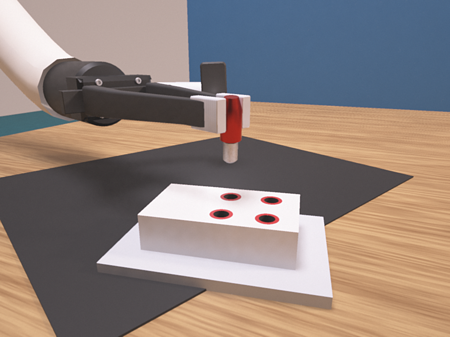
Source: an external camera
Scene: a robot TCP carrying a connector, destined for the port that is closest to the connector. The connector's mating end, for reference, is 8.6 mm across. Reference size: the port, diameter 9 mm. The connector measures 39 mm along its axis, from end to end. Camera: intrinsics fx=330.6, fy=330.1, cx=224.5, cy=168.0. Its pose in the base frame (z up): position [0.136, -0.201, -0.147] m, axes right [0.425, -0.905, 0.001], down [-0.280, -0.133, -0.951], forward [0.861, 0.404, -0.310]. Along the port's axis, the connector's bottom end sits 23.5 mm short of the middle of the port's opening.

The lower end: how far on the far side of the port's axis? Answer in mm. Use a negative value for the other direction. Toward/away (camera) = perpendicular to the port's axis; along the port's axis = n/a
-1.2

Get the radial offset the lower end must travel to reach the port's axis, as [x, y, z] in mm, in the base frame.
[1.2, 0.0, 0.0]

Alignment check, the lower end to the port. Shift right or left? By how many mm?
right, 0.5 mm

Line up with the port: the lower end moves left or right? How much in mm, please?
right, 0.5 mm

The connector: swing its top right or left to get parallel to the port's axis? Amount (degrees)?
left, 1 deg

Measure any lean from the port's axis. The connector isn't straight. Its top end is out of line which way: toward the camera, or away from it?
toward

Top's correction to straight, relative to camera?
9° away from the camera.

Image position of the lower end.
(230, 160)

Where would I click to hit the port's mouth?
(230, 196)

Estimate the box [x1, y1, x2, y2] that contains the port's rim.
[223, 193, 237, 199]

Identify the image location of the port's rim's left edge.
(223, 196)

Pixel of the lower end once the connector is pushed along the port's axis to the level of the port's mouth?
(229, 197)

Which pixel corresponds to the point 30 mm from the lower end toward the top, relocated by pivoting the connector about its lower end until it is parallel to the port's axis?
(230, 110)
